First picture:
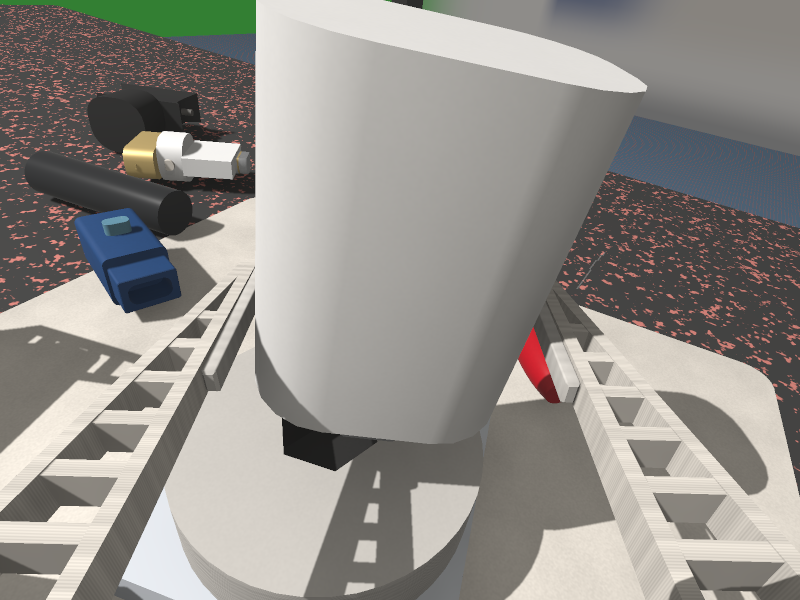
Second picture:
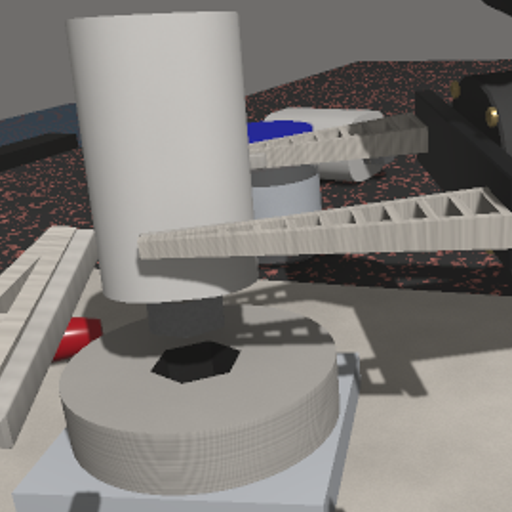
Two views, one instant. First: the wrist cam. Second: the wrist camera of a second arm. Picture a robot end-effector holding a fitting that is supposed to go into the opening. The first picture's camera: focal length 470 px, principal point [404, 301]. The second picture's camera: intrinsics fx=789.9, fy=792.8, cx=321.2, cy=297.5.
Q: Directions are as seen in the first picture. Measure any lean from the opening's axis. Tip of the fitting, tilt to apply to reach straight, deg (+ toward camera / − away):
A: 2°
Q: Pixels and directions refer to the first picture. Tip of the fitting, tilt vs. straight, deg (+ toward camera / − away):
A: -2°
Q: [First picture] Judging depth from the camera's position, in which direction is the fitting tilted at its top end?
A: Toward the camera's position
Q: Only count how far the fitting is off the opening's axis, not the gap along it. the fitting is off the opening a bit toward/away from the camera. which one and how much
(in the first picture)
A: away, 1.2 mm
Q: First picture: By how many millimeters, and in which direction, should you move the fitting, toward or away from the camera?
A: 1.2 mm toward the camera
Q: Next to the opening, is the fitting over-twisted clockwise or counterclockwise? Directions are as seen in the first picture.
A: counterclockwise
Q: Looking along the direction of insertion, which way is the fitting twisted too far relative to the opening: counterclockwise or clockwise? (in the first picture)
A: counterclockwise
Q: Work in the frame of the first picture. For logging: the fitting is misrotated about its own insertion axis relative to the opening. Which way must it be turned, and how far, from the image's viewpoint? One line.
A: clockwise 17 degrees
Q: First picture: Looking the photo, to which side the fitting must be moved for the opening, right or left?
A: Left
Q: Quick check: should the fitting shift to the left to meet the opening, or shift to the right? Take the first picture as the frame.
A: It should shift to the left.
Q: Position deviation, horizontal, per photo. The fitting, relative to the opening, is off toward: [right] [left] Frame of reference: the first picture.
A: Right
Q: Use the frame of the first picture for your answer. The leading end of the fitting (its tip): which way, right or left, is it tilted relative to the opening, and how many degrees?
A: Left, 4°
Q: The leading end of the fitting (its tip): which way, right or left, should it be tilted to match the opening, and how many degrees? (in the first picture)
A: Right, 4°
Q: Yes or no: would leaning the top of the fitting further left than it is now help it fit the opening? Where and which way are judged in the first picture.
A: yes
